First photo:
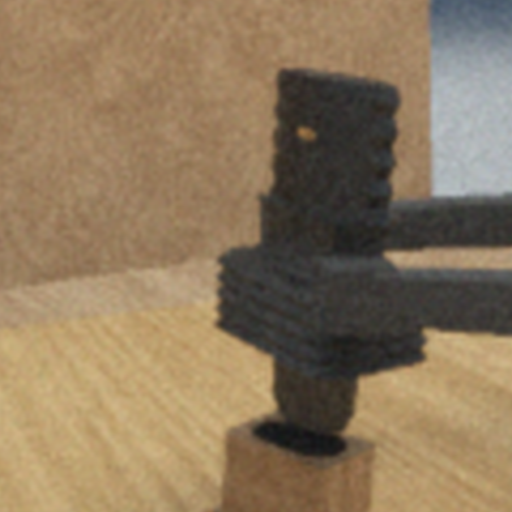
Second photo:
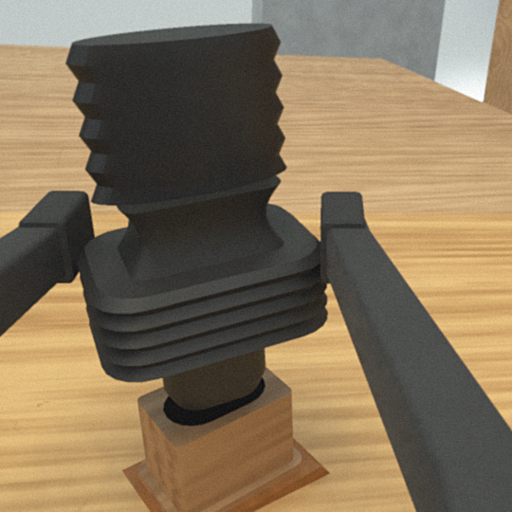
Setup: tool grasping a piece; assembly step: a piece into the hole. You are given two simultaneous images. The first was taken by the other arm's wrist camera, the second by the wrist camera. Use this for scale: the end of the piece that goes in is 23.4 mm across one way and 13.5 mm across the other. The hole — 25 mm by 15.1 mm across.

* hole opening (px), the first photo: (299, 437)
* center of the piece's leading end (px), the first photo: (312, 418)
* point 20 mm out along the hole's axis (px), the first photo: (303, 357)
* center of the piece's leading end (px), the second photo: (217, 388)
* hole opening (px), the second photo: (215, 395)
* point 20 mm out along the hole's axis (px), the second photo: (209, 323)
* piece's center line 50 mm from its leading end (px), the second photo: (194, 186)
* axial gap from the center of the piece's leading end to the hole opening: 4 mm
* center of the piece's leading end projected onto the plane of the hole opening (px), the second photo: (218, 403)
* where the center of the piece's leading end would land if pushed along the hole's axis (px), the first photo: (311, 435)
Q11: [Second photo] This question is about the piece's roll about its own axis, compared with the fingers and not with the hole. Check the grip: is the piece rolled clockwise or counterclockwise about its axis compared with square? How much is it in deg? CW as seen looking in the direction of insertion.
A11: counterclockwise, 26 degrees
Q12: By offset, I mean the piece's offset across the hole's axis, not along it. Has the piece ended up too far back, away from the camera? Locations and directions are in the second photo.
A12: No
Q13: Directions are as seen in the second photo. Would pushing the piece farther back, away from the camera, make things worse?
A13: No
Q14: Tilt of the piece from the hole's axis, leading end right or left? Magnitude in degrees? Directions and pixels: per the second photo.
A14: right, 1 degree
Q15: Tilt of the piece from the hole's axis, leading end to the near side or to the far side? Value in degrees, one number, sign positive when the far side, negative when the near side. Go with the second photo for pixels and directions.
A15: 0
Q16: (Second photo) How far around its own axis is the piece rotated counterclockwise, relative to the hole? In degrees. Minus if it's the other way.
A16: -12
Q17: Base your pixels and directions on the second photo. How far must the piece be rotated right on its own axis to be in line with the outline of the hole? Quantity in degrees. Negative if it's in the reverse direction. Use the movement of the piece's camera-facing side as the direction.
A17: 12
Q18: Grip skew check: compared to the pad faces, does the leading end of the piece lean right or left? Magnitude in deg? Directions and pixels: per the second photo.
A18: right, 1 degree
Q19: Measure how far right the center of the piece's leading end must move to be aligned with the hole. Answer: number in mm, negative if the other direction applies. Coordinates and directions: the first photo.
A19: -3
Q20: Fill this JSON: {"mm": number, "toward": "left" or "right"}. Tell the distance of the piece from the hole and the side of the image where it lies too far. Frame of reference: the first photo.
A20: {"mm": 3, "toward": "right"}
